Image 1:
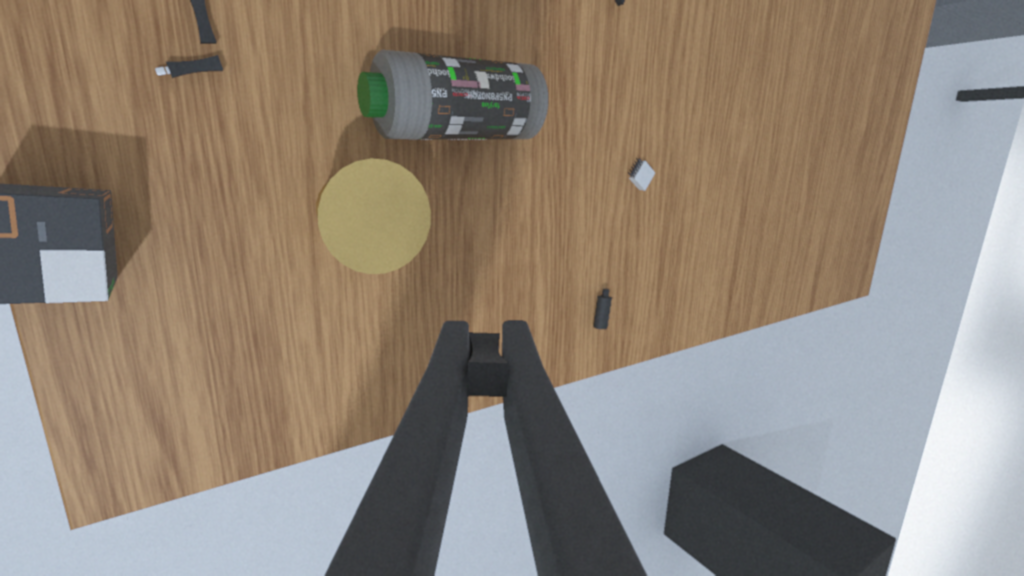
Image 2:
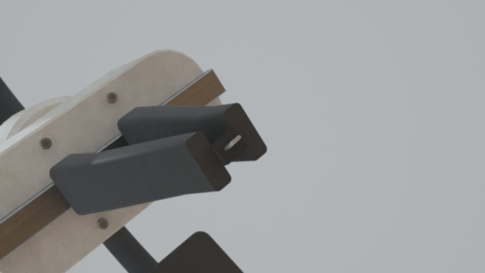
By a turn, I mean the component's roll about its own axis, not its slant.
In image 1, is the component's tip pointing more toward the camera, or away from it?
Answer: Away
